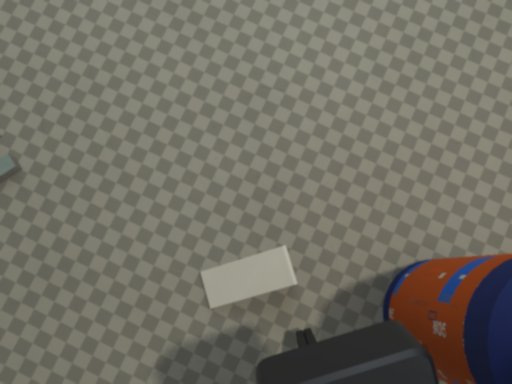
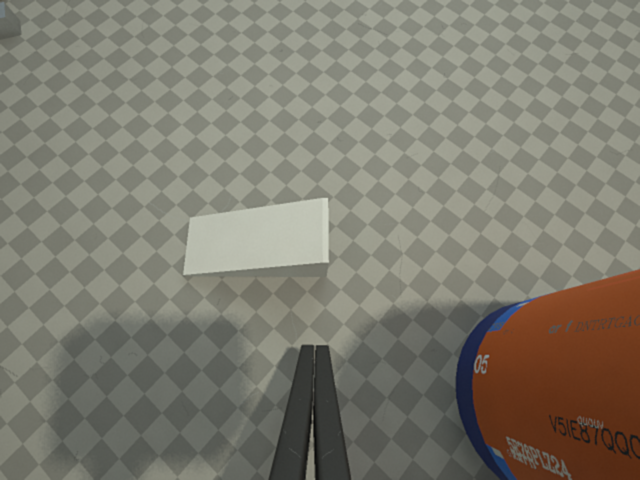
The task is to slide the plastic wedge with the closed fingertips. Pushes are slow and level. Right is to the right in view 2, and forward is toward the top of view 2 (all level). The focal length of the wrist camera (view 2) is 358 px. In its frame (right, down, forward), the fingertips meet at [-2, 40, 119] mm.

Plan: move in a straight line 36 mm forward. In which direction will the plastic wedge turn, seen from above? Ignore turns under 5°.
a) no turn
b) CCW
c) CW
b

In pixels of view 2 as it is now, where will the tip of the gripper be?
[316, 257]

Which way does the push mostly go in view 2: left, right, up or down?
up
